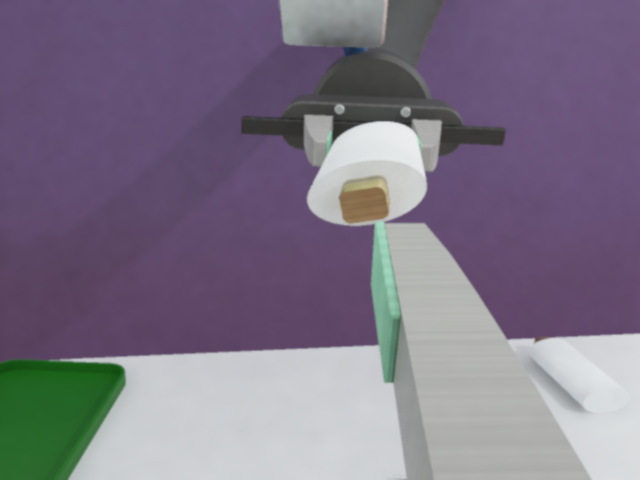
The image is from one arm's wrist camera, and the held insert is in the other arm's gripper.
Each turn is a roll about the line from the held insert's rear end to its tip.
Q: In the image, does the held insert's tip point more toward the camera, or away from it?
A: toward
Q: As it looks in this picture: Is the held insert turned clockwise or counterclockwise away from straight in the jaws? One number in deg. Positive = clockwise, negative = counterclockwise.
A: -13
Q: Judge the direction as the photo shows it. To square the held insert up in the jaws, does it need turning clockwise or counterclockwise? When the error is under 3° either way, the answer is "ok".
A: clockwise
